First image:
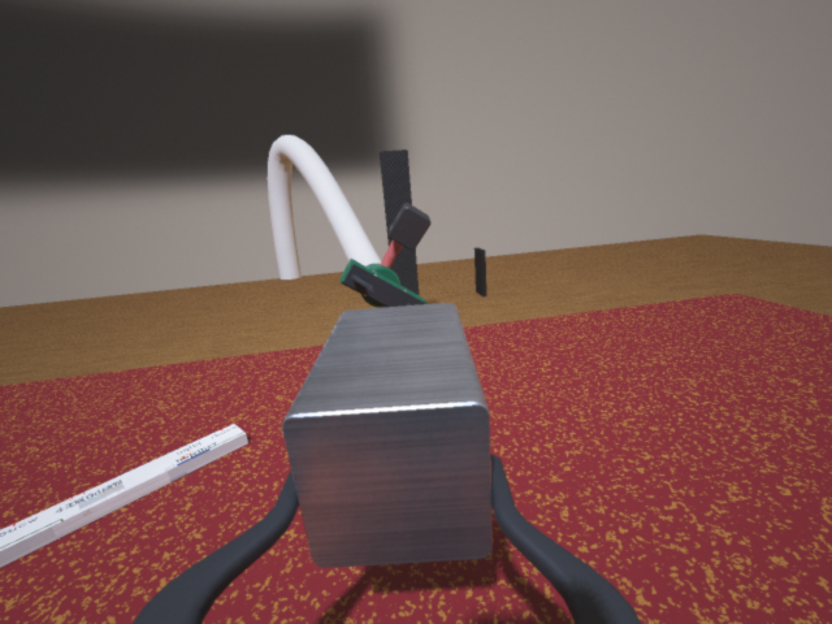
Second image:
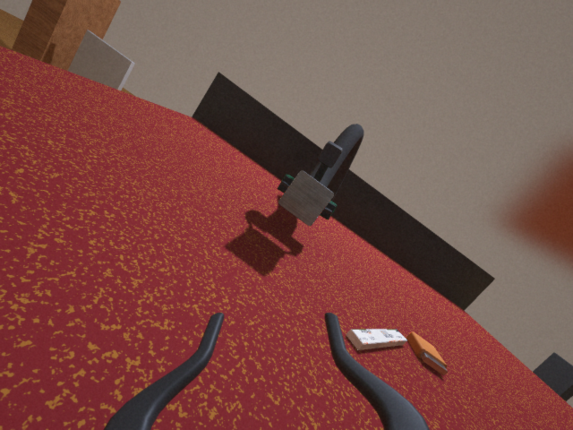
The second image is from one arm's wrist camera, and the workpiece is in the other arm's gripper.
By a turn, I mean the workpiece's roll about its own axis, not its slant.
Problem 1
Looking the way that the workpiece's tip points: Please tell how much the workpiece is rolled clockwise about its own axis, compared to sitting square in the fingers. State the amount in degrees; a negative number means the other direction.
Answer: -4.6
